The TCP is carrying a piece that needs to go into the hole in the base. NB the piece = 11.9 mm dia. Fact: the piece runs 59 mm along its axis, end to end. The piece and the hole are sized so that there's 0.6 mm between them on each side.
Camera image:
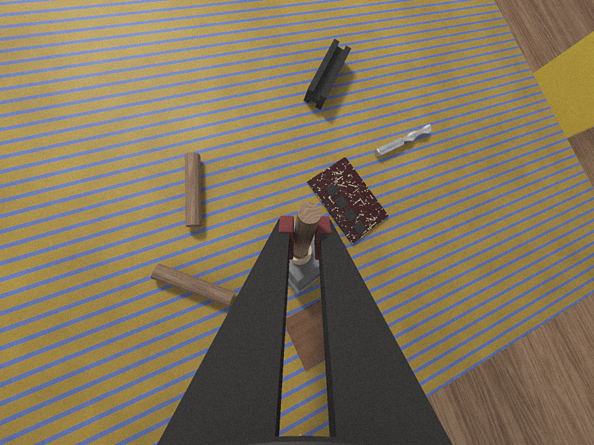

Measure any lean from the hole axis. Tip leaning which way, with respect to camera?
Away from the camera.

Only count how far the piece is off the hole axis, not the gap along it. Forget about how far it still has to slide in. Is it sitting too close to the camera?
Yes

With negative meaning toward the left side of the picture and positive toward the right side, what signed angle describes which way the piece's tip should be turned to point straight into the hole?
+4°
